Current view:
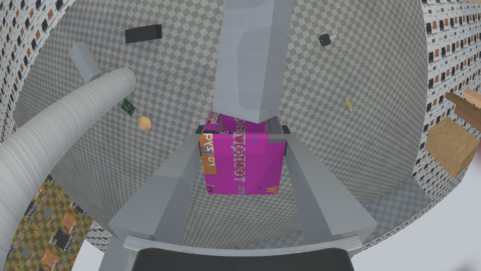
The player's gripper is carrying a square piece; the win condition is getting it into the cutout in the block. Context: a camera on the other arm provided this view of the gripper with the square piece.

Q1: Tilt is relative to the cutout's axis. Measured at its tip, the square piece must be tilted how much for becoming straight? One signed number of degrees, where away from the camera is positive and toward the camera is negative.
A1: +10°
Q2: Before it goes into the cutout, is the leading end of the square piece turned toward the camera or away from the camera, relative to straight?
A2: toward
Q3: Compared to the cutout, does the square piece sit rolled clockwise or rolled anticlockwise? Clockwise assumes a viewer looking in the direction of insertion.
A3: clockwise
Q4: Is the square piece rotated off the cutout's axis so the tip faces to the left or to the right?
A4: left
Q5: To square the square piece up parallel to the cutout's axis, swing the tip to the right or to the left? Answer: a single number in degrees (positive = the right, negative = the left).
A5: 7
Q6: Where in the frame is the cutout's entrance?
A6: [243, 119]
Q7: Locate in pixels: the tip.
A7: [246, 113]
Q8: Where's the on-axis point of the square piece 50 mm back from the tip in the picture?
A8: [255, 47]
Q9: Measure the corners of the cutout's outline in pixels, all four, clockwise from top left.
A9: [221, 110], [265, 110], [270, 131], [215, 130]
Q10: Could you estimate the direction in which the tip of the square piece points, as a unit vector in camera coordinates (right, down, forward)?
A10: [-0.12, 0.95, 0.29]
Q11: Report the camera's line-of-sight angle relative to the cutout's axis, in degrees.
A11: 65°
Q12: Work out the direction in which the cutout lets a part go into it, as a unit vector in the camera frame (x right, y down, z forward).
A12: [0.00, 0.89, 0.45]
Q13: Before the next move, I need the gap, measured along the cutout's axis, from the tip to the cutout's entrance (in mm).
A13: 5 mm
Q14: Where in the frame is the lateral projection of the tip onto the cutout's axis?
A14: [243, 113]
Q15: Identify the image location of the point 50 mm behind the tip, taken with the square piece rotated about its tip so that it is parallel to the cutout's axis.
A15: [247, 46]
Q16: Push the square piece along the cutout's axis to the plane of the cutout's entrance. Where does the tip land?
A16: [246, 119]
